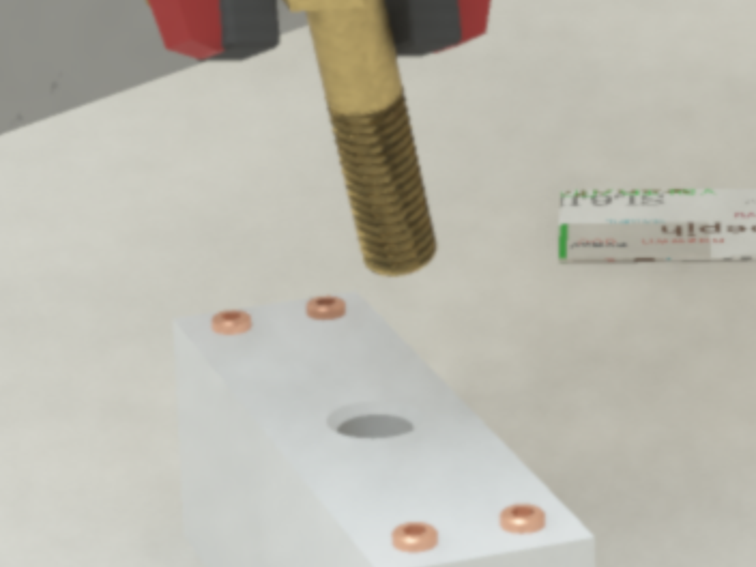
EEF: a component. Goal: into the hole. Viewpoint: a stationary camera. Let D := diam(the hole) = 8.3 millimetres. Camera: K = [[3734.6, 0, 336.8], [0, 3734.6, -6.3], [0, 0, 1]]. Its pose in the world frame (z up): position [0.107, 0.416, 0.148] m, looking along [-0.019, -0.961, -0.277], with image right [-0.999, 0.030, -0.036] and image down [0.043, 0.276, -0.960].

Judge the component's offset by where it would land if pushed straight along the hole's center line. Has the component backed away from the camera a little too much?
No
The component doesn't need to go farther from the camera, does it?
Yes, it does.
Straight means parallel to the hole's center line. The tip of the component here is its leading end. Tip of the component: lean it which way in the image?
Left
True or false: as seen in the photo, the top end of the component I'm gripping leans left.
True
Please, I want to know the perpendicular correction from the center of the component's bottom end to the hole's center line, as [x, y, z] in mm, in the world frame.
[2.8, -13.5, 0.0]
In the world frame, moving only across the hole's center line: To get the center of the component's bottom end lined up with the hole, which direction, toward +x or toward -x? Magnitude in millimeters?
+x, 2.8 mm
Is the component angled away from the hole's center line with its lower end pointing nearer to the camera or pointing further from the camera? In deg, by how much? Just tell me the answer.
further, 18.4 deg
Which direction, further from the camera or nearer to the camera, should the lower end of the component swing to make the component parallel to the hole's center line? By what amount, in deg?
nearer, 18.4 deg
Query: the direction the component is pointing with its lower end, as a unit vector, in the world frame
[-0.16, -0.31, -0.94]
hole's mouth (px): (375, 419)
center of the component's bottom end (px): (400, 253)
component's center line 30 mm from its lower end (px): (347, 16)
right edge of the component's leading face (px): (437, 248)
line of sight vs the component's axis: 52.0 deg
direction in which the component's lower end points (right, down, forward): [0.18, 0.81, 0.56]
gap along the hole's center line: 23.6 mm
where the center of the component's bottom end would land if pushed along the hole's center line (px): (407, 468)
